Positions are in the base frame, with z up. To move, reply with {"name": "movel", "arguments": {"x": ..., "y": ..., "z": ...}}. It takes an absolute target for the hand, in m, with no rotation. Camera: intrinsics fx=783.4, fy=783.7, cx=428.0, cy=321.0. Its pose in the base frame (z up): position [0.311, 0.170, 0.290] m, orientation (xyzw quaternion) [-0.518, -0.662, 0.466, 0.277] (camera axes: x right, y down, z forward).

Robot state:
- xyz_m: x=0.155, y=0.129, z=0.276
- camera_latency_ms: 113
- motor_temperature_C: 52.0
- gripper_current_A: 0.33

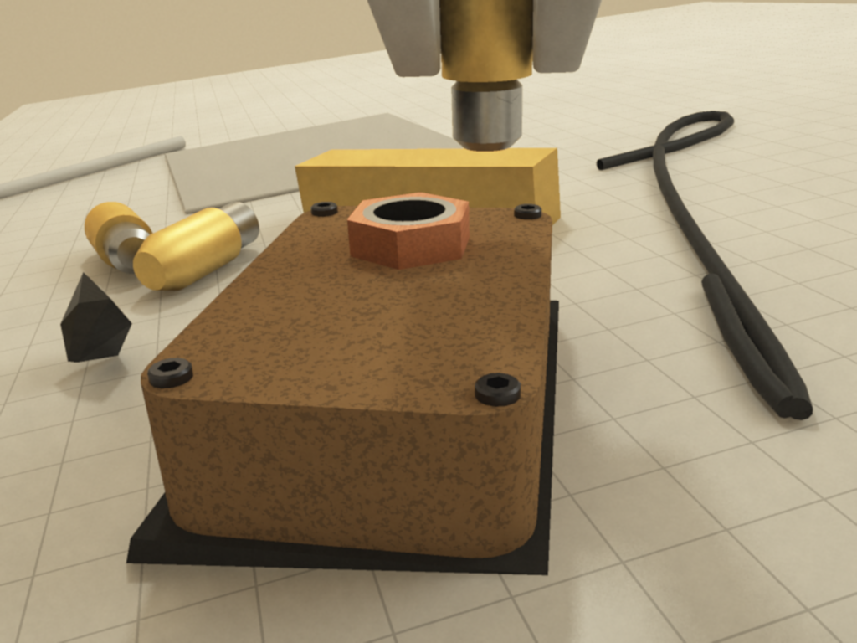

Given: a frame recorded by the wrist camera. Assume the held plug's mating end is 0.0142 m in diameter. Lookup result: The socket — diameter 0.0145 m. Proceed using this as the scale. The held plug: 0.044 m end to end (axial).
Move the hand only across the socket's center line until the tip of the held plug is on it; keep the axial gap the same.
{"name": "movel", "arguments": {"x": 0.169, "y": 0.117, "z": 0.277}}
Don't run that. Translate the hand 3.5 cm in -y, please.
{"name": "movel", "arguments": {"x": 0.155, "y": 0.094, "z": 0.276}}
